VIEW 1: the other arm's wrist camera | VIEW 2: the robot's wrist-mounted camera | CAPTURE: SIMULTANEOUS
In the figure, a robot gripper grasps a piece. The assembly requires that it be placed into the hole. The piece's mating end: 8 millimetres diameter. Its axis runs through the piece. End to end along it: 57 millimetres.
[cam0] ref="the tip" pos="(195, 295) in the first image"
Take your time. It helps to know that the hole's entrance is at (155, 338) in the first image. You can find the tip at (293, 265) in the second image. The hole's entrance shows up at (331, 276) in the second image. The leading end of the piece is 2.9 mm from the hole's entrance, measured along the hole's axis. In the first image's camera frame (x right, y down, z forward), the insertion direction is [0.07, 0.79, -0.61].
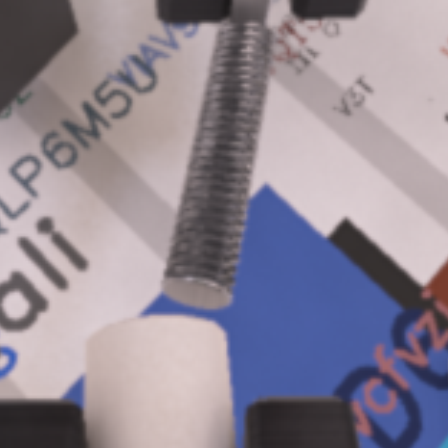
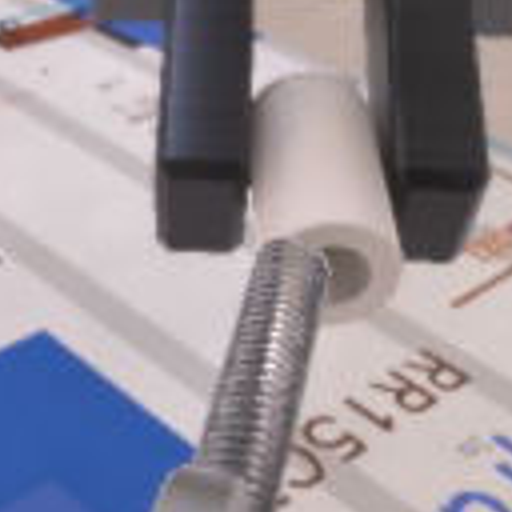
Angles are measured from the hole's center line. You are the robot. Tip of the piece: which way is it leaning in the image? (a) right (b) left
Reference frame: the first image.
b
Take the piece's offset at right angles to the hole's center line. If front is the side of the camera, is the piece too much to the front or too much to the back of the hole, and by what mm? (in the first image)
Too much to the front, 4.0 mm.
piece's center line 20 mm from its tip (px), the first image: (227, 133)
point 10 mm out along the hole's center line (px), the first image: (150, 250)
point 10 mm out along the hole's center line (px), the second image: (343, 347)
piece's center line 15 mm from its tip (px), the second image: (264, 373)
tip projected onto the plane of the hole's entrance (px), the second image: (291, 246)
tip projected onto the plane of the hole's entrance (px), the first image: (198, 322)
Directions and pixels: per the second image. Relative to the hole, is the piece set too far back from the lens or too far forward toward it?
Too far forward toward the lens, 4.9 mm.
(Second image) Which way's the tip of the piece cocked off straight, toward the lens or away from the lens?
Away
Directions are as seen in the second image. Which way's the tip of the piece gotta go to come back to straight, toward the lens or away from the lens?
Toward
